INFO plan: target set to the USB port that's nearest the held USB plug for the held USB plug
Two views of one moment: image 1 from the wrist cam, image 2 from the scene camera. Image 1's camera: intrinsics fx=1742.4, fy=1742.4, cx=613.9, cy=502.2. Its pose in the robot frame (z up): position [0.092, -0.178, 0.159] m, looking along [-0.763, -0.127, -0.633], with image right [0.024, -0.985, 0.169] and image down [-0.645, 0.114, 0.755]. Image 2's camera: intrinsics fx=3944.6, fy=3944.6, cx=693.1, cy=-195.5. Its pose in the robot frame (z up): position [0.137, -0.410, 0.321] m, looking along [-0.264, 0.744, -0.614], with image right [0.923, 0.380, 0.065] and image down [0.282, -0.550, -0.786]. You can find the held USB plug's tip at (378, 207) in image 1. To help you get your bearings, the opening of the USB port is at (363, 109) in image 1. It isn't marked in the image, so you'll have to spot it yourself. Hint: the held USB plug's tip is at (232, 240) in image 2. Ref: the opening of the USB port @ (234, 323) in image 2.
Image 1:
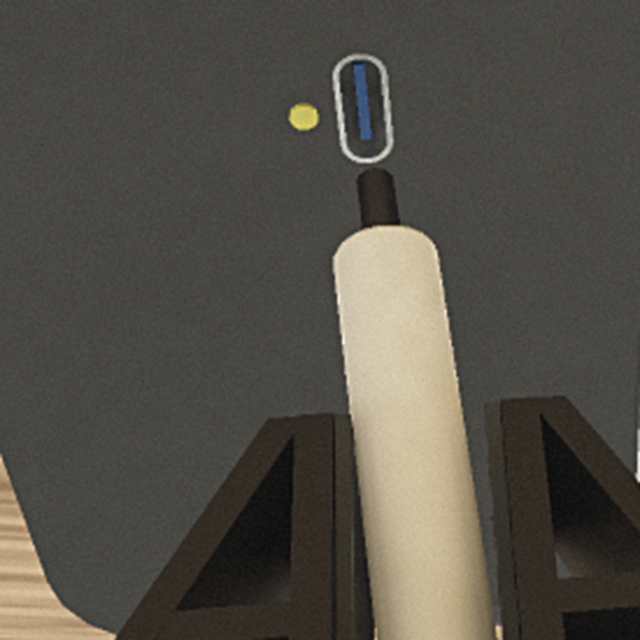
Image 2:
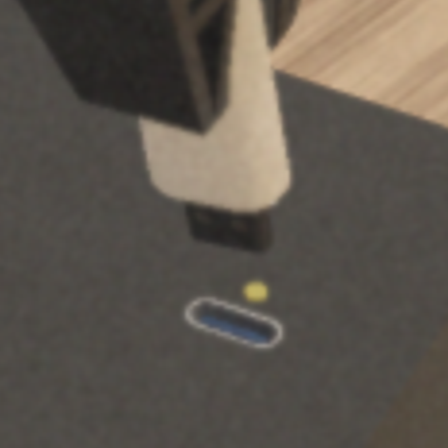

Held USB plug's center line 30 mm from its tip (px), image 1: (429, 585)
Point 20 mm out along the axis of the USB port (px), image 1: (387, 297)
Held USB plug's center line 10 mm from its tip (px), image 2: (216, 156)
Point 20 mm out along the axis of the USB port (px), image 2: (232, 166)
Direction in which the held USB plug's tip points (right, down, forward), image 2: [0.07, 0.81, 0.58]
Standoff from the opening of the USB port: 10.9 mm
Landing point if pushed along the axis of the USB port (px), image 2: (233, 324)
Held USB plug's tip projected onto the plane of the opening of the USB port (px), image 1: (366, 109)
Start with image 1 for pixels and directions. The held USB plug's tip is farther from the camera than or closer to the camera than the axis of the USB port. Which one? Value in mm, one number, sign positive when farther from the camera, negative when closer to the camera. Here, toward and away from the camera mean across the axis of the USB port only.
0.0
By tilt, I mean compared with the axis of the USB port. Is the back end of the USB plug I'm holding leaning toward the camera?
No.
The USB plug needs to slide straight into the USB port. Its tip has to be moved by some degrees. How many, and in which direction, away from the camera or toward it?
8.4 degrees, away from the camera.
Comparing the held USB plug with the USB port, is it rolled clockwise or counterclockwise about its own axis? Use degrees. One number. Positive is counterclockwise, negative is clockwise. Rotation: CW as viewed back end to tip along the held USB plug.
1.5
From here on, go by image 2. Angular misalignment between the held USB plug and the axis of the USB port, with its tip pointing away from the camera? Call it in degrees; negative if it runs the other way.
-3.6
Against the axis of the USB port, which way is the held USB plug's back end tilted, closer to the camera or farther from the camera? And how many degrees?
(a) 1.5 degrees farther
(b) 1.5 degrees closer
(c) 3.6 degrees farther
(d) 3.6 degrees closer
c
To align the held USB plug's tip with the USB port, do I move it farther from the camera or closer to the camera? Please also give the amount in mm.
Farther, 0.2 mm
